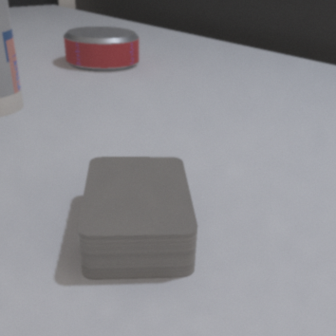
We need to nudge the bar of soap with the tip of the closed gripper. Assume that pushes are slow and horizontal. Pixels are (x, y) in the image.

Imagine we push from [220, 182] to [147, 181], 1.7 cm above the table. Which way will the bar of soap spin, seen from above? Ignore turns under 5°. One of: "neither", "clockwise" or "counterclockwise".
counterclockwise
